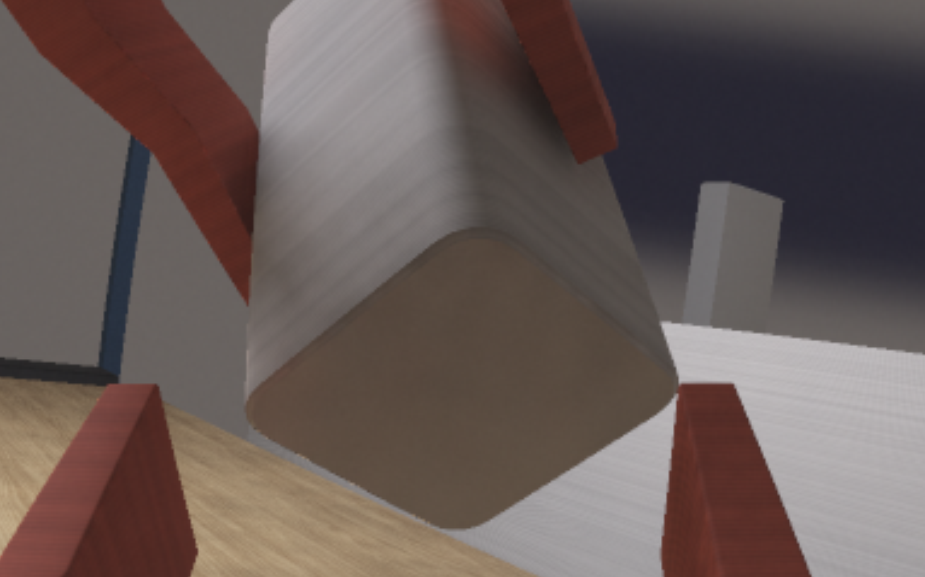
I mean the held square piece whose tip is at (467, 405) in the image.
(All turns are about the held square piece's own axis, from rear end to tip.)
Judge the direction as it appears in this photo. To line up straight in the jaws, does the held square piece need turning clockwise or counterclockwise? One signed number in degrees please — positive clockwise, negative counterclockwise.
15.9

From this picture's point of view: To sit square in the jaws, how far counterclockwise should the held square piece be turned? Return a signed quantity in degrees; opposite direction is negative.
-15.9
